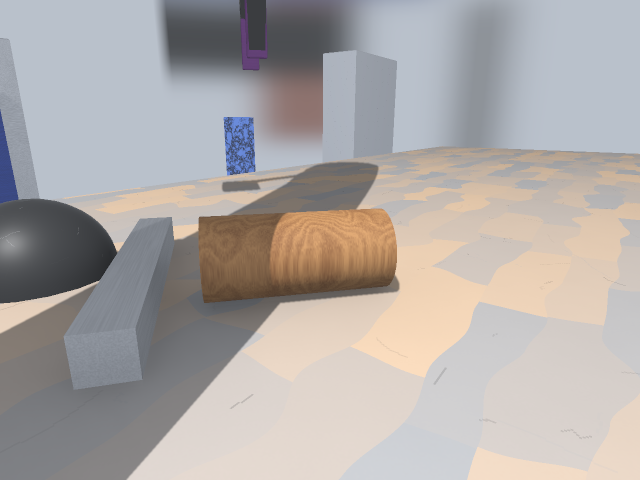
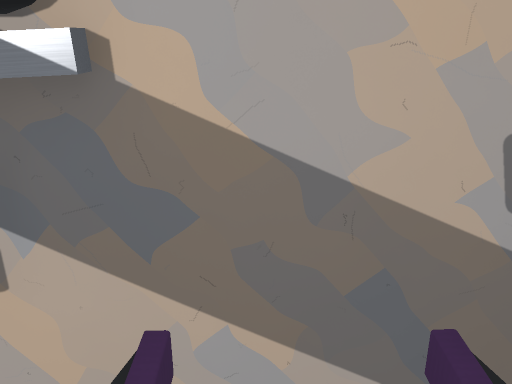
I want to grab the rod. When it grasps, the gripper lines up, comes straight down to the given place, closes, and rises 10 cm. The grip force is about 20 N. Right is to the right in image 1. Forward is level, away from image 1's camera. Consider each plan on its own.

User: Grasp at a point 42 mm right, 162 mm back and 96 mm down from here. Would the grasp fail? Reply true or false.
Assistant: false

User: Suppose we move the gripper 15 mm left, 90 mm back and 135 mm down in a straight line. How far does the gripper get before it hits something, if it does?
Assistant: About 136 mm

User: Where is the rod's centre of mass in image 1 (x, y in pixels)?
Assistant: (296, 253)

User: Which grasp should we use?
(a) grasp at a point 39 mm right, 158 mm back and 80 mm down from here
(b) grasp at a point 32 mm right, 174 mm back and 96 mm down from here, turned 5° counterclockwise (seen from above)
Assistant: (b)

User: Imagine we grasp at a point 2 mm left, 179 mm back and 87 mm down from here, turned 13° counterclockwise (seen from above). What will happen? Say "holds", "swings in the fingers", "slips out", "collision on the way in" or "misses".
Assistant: slips out

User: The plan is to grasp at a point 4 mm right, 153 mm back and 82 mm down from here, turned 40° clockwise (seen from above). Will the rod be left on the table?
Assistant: Yes

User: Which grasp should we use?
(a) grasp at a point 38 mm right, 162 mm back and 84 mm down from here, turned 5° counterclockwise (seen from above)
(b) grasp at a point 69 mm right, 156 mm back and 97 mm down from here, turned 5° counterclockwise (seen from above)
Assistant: (b)

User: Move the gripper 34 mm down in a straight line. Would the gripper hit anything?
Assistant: No

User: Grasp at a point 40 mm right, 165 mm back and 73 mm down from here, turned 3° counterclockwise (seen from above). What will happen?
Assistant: The fingers miss it, and close on air.

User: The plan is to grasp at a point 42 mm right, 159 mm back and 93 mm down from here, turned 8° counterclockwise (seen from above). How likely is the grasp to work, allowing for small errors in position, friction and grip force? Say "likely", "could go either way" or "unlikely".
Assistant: likely

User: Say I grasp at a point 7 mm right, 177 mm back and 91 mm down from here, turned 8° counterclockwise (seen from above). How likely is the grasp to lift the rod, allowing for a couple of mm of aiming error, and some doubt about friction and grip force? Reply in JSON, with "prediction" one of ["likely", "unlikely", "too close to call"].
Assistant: {"prediction": "likely"}
